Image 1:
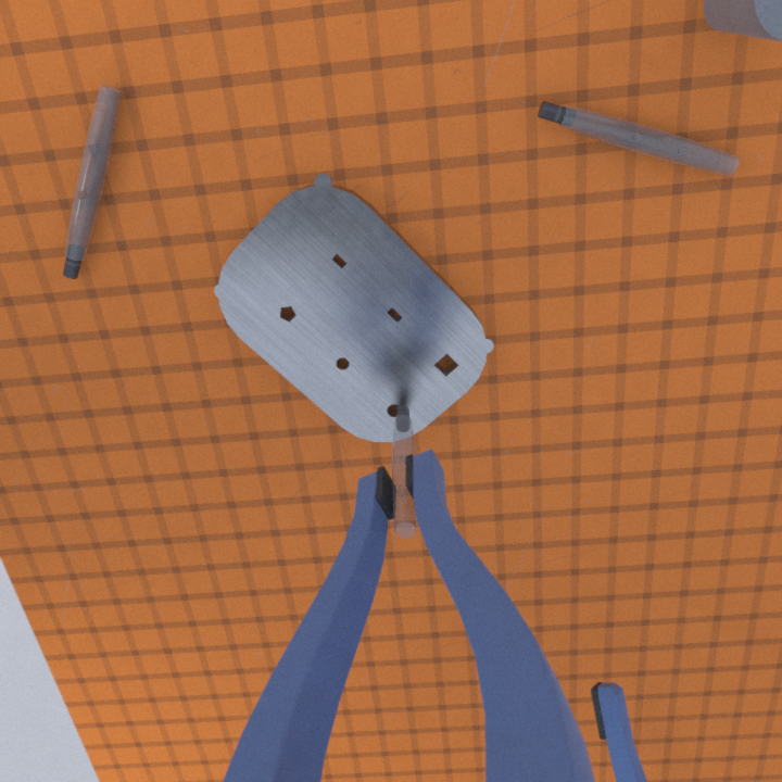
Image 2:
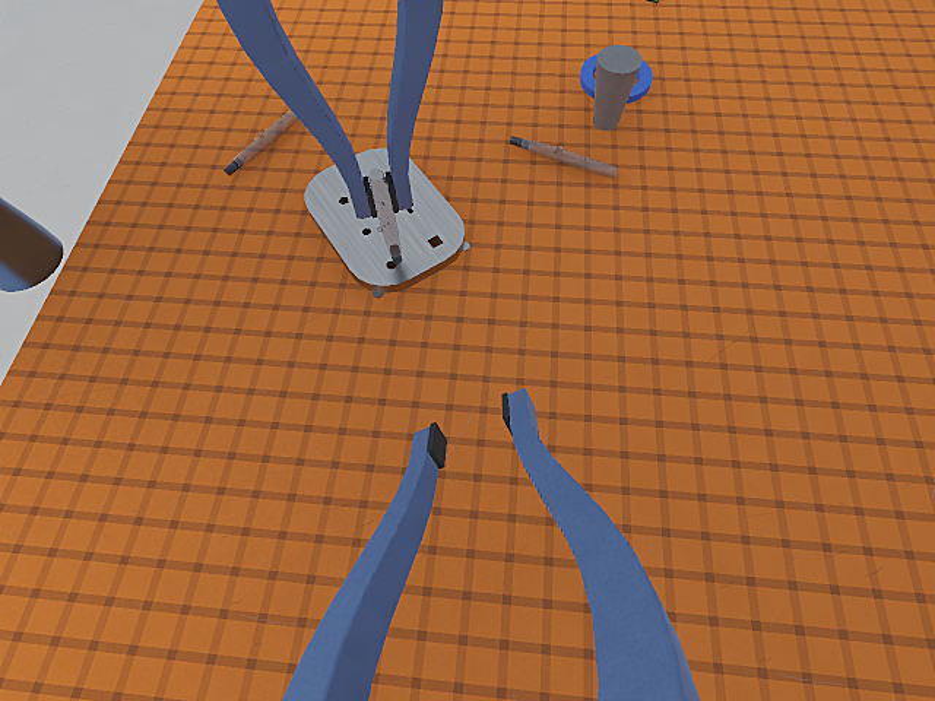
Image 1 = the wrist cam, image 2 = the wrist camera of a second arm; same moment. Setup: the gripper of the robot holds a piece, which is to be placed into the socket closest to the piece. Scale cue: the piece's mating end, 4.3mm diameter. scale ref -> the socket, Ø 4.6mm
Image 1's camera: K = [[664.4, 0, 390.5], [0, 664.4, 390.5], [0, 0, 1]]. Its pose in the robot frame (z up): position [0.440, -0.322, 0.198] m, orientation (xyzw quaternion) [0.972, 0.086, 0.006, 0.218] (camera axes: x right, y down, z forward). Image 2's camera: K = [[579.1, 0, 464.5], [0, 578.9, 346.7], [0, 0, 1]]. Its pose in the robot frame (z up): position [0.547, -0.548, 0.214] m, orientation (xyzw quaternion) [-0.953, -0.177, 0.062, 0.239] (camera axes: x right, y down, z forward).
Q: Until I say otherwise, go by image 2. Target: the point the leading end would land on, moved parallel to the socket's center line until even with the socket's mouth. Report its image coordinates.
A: (398, 263)
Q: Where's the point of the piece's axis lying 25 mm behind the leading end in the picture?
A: (389, 226)
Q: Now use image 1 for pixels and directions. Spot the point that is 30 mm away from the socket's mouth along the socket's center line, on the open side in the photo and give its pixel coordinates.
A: (391, 458)
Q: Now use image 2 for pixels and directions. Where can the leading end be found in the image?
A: (397, 260)
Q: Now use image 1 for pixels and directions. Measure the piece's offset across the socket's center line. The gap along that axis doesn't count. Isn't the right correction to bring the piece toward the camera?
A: No
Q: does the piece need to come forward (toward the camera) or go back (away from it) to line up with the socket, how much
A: back, 1.4 mm
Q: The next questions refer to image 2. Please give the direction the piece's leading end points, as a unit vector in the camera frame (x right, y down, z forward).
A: [0.03, 0.40, 0.91]
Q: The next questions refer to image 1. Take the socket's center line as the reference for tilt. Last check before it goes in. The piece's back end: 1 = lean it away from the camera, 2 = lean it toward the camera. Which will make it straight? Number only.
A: 2
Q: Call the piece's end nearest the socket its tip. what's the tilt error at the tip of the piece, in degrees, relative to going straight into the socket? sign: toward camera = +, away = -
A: +5°
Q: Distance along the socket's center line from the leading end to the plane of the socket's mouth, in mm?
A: 2.4 mm
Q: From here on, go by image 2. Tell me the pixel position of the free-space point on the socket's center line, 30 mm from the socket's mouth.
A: (380, 219)
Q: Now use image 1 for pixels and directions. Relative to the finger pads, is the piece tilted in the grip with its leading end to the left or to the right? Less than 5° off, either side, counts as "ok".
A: ok
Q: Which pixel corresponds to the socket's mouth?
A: (394, 410)
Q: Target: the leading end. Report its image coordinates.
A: (402, 410)
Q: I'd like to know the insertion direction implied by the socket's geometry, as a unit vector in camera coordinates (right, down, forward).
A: [0.03, -0.43, 0.90]
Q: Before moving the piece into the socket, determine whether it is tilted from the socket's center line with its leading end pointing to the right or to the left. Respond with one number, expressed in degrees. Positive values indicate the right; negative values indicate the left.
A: -1
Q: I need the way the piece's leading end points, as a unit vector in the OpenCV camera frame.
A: [0.00, -0.50, 0.87]
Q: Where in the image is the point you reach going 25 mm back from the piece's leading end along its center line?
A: (403, 456)
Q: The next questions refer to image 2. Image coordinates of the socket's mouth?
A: (391, 264)
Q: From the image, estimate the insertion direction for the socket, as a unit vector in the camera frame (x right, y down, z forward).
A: [0.03, 0.48, 0.88]
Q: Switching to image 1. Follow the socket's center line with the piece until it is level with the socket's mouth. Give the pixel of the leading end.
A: (402, 407)
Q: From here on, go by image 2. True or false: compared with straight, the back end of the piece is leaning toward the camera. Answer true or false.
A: true
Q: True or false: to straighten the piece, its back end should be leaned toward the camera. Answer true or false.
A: false
